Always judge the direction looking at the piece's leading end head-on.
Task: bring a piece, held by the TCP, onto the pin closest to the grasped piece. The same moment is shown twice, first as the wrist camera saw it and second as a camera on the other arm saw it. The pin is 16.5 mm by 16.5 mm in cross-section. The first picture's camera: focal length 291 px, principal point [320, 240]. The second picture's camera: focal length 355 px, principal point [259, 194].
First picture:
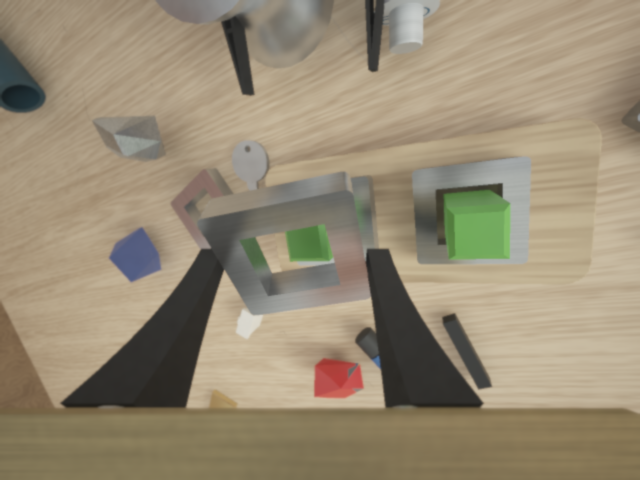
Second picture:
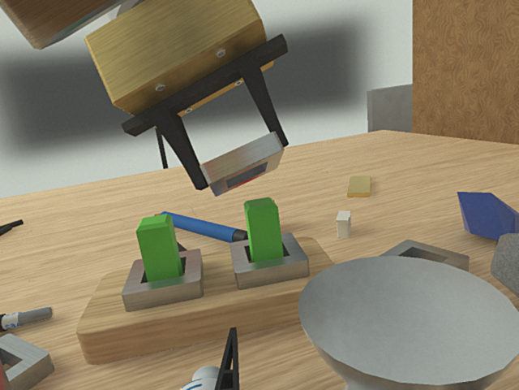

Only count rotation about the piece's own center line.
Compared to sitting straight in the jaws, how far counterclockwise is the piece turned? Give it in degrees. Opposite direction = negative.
-13

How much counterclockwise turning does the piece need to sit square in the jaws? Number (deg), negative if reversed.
13
